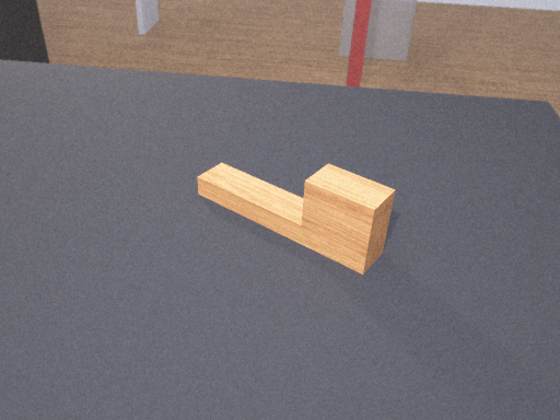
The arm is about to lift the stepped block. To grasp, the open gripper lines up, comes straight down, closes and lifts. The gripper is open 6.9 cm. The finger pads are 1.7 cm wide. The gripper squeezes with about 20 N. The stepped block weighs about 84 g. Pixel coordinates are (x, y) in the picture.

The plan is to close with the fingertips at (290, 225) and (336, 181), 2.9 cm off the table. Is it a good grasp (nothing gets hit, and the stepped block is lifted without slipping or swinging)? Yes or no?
Yes
